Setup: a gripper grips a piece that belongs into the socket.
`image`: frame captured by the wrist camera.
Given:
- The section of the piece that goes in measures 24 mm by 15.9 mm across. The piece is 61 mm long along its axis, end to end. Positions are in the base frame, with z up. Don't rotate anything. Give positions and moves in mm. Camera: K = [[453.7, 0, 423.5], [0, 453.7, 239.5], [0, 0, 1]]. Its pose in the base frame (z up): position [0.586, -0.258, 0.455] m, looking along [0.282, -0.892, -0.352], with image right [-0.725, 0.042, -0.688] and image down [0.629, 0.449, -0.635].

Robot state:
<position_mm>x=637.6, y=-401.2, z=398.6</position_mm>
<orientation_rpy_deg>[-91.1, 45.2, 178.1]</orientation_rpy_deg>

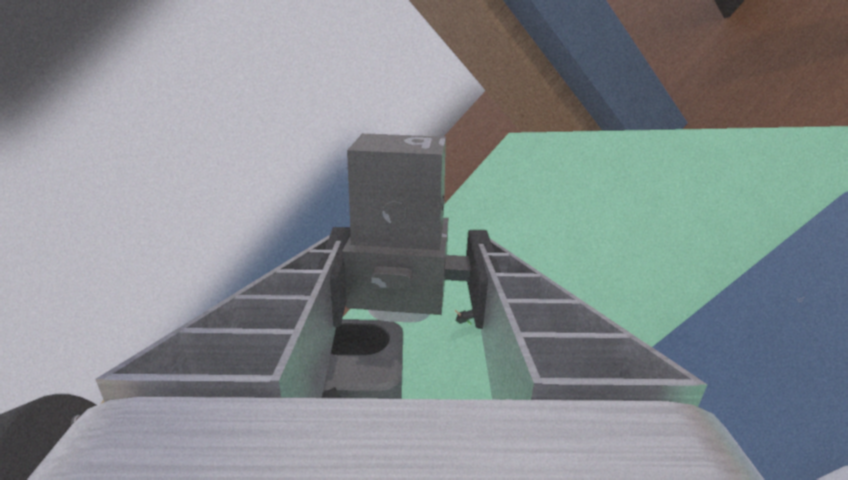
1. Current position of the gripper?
x=637.6, y=-401.2, z=398.6
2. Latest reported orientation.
[-91.1, 45.2, 178.1]
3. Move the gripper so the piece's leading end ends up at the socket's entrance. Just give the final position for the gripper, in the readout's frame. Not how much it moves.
x=657.8, y=-399.2, z=402.4
